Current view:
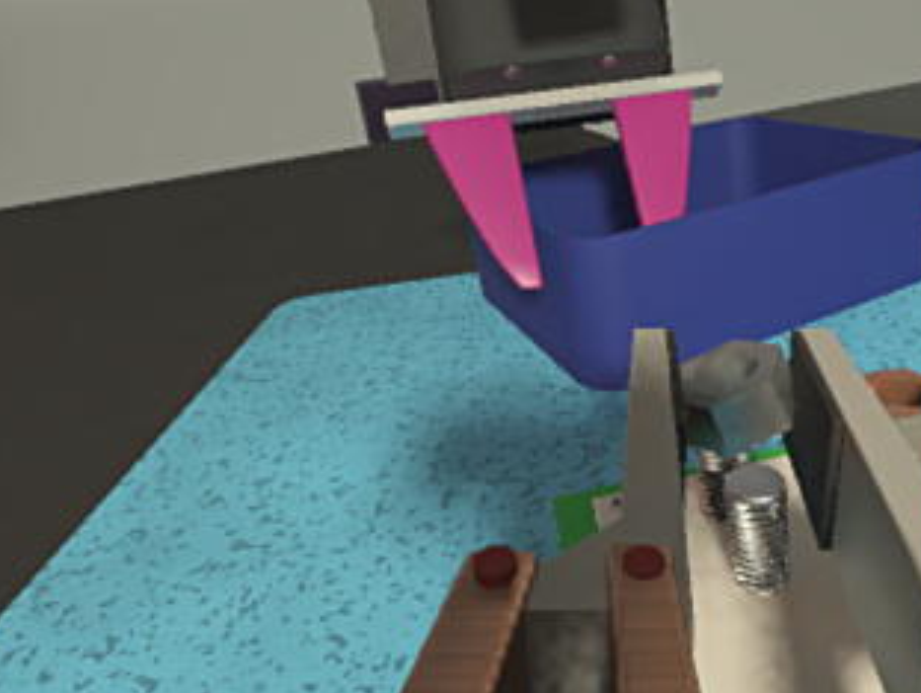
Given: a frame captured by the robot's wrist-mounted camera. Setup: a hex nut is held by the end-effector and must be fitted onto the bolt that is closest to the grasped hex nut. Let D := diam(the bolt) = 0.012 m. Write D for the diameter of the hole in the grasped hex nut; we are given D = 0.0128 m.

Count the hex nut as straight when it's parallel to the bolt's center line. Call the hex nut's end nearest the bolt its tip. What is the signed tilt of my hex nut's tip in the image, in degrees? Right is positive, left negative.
16.1°
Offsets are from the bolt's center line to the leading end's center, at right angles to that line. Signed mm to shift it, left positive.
-1 mm
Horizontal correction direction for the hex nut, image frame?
right
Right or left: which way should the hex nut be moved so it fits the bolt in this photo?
right
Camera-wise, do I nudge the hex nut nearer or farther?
farther
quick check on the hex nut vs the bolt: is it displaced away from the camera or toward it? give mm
toward the camera, 4 mm
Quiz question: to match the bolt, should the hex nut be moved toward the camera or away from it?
Away from it
